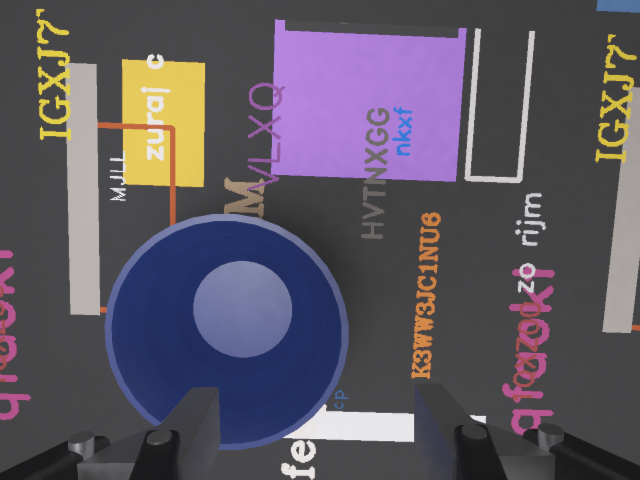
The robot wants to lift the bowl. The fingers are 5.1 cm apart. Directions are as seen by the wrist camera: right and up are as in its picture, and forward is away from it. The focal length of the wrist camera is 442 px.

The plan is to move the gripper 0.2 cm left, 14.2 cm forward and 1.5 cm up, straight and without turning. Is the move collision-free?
Yes.

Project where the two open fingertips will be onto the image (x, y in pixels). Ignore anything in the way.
(271, 293) and (359, 292)
